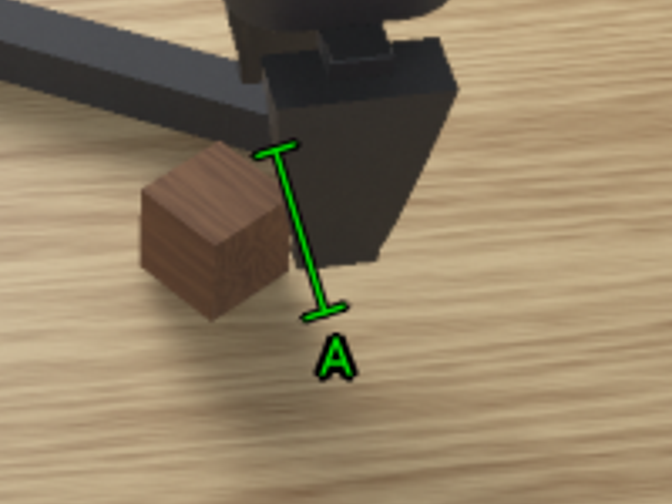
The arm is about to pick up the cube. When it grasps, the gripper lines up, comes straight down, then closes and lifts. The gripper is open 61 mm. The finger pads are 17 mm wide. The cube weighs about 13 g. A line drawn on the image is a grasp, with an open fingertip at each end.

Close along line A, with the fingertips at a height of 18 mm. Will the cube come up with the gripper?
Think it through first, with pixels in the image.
Open fingertips: [275, 150] and [324, 312]
Way in: clear.
The fingers overlap it by 10 mm from their tips.
They meet a corner or a slope.
That's too steep for friction to hold.
Answer: No.
